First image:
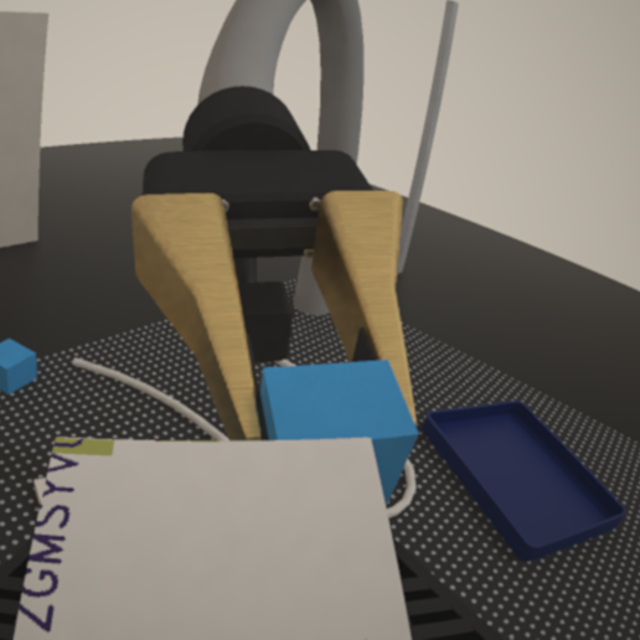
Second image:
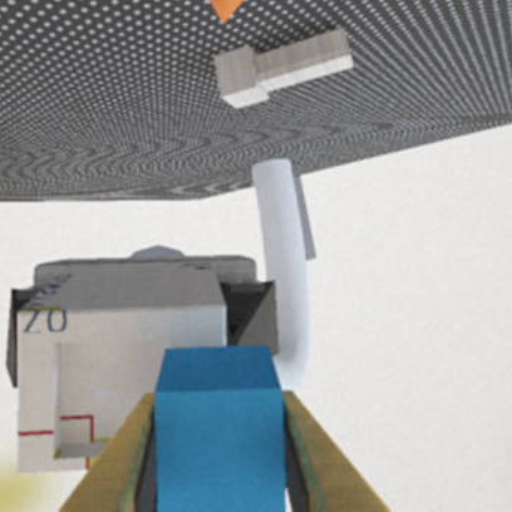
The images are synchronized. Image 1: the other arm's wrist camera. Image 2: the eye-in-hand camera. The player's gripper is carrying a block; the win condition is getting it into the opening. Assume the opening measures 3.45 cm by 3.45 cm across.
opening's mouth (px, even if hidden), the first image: (198, 496)
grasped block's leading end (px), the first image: (338, 482)
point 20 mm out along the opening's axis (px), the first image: (199, 428)
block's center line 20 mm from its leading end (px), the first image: (320, 417)
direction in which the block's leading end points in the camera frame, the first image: [0.08, 0.58, -0.81]
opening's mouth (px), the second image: (112, 398)
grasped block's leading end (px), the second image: (218, 398)
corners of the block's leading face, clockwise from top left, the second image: (165, 348), (268, 344), (272, 449), (168, 452)
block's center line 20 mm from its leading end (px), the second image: (219, 444)
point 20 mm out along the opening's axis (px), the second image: (99, 443)
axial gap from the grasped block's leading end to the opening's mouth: 3.0 mm
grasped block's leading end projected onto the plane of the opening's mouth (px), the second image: (217, 392)
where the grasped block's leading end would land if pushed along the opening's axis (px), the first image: (340, 493)
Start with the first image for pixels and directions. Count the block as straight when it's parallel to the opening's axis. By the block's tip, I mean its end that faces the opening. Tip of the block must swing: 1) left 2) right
1
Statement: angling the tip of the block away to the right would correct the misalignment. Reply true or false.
false
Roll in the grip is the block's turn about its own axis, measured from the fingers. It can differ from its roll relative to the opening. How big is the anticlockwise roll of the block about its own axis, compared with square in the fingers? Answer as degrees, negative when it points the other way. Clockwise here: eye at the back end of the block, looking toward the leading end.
0.5
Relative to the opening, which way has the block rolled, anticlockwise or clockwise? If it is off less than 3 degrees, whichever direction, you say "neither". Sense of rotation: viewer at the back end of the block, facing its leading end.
neither
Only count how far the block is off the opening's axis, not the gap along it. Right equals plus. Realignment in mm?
-31.9 mm
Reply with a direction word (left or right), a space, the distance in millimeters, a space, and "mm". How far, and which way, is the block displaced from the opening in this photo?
right 31.9 mm
